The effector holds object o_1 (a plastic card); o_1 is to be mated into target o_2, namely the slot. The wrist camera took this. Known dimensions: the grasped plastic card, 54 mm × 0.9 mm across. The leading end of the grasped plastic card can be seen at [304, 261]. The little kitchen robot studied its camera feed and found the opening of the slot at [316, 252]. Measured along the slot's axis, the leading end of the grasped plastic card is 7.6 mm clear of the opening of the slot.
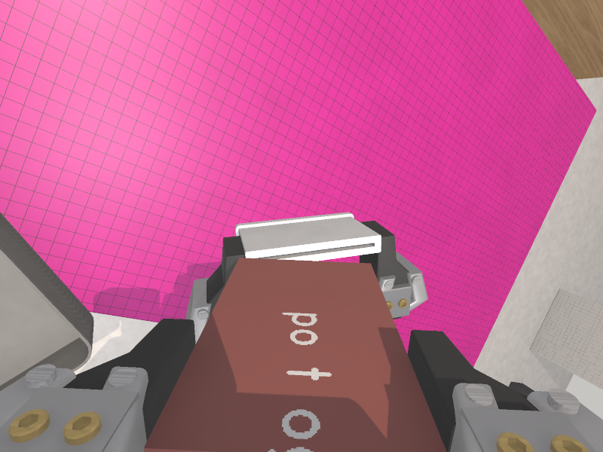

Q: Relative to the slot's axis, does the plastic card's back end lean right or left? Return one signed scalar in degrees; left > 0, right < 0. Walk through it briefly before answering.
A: Leading end at [304, 261]
50 mm back along its center line: [301, 334]
If it were straight, that would be at [351, 326]
The difference has a component of 47.8 px left
At about 3.49 px/mm, that's 47.8 / 3.49 = 13.7 mm
Its back end leans asin(13.7 / 50) = 16° that way, so its leading end points right
So: +16

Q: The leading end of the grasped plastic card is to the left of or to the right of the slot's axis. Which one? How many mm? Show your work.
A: Leading end at [304, 261], slot at [316, 252]
Gap along the axis ≈ 7.6 mm
Pushed straight in, it lands at [300, 255]
Its miss has a component of 16.6 px left
Scale that way ≈ 2.23 px/mm
Offset = 16.6 / 2.23 = 7.4 mm
So: Left, 7.4 mm

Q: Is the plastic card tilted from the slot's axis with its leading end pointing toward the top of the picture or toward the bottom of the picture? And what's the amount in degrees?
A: Up, 2°

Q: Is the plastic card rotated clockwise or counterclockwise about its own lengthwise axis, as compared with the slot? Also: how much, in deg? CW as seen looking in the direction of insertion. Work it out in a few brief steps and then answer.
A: Across its leading end, its midline runs from [242, 258] to [367, 264]
Matched to the slot, that would run from [242, 262] to [367, 259]
So it's rolled about 4° clockwise
So: Clockwise, 4°

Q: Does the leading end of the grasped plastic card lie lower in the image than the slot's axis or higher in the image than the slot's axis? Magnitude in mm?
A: Lower, 0.6 mm
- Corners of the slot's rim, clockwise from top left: [255, 258], [373, 242], [373, 246], [255, 262]
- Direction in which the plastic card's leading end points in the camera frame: [0.03, -0.31, 0.95]
